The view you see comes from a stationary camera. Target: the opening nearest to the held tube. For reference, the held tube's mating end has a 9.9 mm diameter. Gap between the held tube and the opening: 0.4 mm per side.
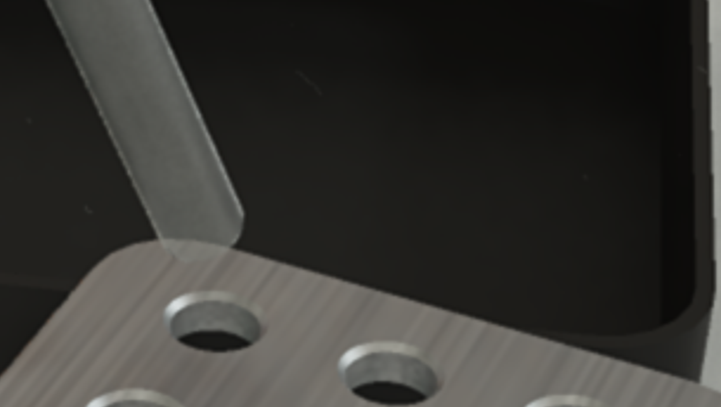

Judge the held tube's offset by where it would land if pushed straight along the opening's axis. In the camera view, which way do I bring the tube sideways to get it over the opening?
To the right

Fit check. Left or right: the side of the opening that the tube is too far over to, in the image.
Left

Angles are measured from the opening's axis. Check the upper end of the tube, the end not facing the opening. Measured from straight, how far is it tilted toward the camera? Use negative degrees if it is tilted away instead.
12°

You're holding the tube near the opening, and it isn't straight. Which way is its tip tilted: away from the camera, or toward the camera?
away

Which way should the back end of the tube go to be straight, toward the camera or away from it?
Away from the camera, by 12°.

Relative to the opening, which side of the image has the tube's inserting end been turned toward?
Right

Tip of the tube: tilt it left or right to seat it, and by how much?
Left by 20°
